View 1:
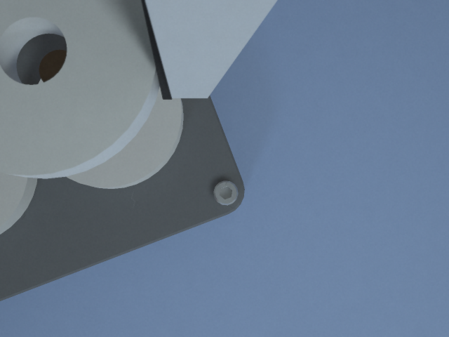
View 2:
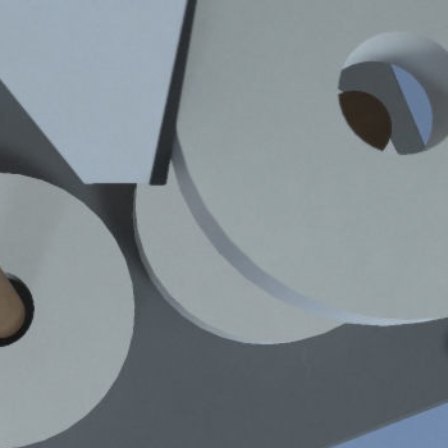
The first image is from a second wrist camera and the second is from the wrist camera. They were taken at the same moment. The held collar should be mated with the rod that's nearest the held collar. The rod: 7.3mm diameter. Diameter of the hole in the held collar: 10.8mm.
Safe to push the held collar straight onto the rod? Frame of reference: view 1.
Yes. It's lined up and straight, so guide it straight on.
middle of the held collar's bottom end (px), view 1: x=48, y=64
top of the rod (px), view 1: x=59, y=69
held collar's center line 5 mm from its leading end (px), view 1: x=37, y=55
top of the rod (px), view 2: x=355, y=126
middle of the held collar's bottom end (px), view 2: x=374, y=117
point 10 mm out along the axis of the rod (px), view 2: x=389, y=93
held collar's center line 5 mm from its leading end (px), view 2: x=392, y=100
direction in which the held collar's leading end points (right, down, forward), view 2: [0.00, 0.09, 1.00]
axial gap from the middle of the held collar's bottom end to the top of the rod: 5.8 mm
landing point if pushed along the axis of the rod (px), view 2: x=355, y=134
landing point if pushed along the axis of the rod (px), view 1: x=59, y=73
